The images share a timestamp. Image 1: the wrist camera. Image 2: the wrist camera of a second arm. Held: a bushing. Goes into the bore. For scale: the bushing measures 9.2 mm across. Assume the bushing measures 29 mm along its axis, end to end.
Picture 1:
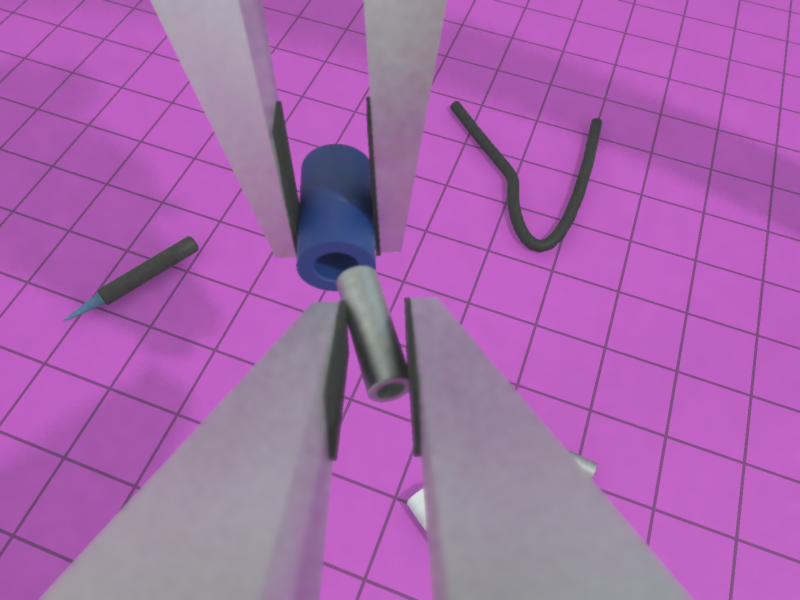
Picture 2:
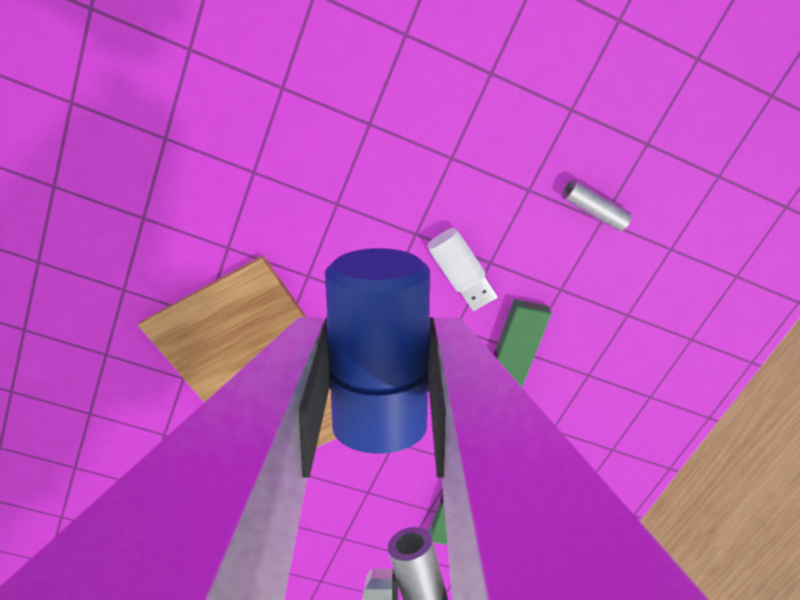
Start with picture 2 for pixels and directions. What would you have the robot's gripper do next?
Tilt the bushing's back end 13 degrees left, pivoting on its tip. Move the bushing 6.0 mm left and 16.6 mm away from the camera. Then push it straight in.
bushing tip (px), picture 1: (357, 279)
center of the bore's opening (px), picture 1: (336, 267)
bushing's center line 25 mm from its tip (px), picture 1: (386, 375)
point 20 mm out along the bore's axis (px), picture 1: (335, 334)
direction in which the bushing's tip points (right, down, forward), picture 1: [-0.27, -0.77, 0.57]
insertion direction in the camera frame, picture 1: [-0.05, -0.81, 0.58]
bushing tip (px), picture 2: (409, 543)
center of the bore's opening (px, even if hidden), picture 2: (379, 424)
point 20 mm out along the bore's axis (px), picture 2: (380, 499)
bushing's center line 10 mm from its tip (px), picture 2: (420, 580)
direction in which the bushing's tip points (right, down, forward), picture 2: [-0.22, -0.89, -0.39]
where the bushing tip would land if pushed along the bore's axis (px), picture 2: (410, 475)
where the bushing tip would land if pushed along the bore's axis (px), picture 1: (356, 222)
